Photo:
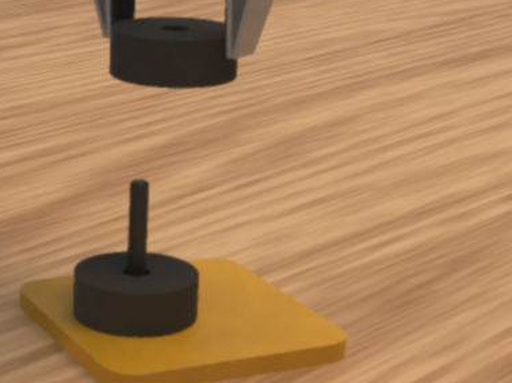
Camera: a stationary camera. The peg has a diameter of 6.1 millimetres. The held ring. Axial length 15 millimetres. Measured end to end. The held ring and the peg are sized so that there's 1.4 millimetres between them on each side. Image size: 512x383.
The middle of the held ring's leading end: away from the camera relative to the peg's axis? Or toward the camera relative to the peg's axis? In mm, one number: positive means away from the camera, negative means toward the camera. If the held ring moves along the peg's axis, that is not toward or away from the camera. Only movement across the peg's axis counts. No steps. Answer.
+14

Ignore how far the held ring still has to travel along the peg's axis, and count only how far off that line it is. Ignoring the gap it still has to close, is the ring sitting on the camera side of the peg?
No
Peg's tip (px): x=139, y=181
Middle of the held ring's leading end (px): x=172, y=74
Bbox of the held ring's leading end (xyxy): [109, 61, 236, 88]
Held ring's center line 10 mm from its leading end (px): x=174, y=42
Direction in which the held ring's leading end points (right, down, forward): [-0.01, 0.95, 0.32]
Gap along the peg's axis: 31 mm
